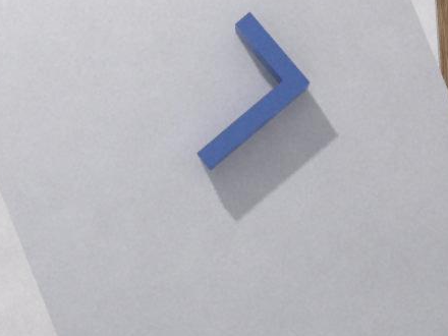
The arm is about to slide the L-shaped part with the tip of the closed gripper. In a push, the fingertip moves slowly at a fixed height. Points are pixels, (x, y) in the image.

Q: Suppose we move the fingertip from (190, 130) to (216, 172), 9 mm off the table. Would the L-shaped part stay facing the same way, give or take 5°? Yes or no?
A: No
